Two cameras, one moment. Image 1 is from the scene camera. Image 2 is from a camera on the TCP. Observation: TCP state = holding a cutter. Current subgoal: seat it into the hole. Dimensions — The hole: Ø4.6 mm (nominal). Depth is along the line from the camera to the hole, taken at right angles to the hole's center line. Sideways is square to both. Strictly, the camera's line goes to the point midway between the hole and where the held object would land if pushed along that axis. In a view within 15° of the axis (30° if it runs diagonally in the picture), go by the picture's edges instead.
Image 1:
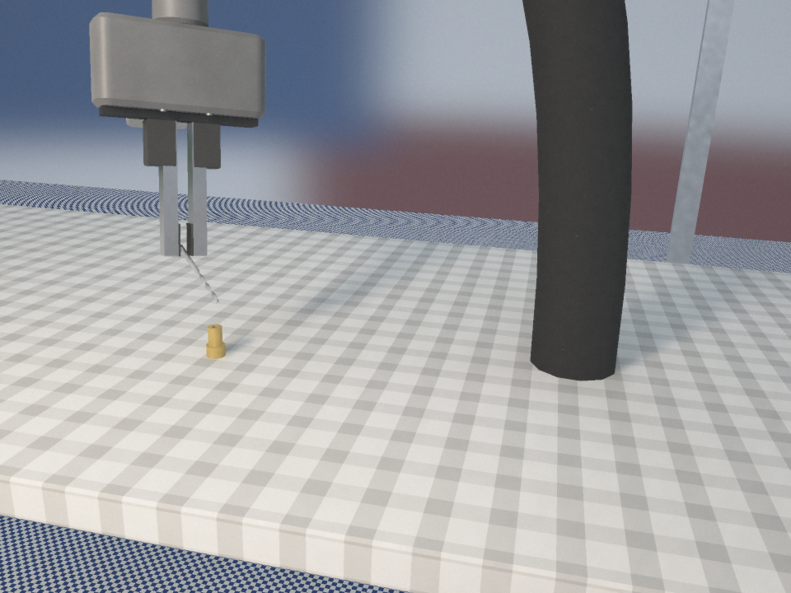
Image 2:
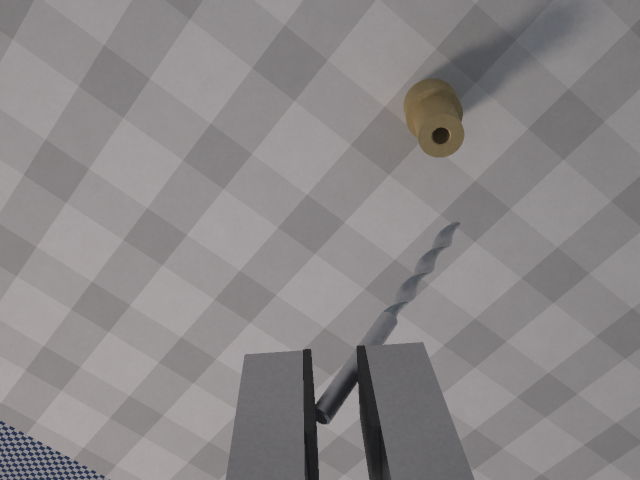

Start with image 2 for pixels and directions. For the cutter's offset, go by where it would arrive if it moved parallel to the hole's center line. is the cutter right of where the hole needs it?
no

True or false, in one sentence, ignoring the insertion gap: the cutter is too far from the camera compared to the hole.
True, it is too far from the camera.

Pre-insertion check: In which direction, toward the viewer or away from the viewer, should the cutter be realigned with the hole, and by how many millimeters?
Toward the viewer, 12.1 mm

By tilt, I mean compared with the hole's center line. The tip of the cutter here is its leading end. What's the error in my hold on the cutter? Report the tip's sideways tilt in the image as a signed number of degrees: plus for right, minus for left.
31°
